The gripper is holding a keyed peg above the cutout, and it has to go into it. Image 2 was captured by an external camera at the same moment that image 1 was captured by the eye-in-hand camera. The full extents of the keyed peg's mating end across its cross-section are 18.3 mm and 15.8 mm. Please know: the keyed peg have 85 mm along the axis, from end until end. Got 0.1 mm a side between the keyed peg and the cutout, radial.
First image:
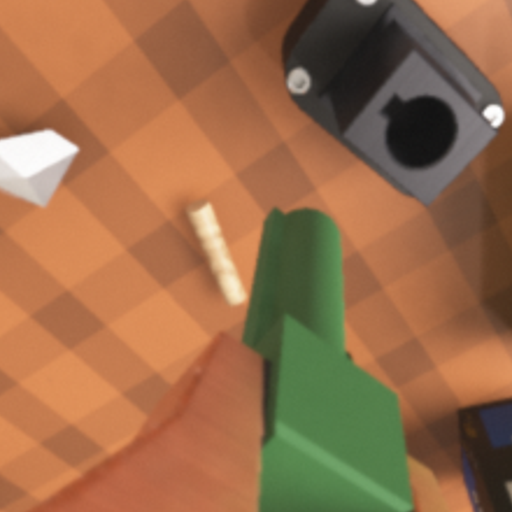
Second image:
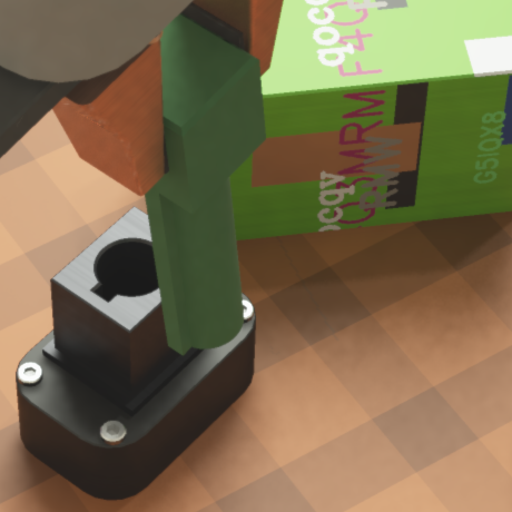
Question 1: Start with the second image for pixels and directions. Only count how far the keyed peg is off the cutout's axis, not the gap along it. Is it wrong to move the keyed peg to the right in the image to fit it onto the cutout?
Yes
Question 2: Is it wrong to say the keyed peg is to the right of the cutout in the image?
No
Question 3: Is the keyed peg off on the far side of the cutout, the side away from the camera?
No
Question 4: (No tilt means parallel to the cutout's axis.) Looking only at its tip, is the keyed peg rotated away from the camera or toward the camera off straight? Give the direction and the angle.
Away from the camera, 5.5°
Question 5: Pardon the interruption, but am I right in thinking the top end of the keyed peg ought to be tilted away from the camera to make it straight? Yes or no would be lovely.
Yes
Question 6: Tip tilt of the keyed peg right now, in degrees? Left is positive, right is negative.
-4.6°
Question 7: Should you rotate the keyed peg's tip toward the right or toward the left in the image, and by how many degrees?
Toward the left, 4.6°
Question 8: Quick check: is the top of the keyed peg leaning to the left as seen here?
Yes.
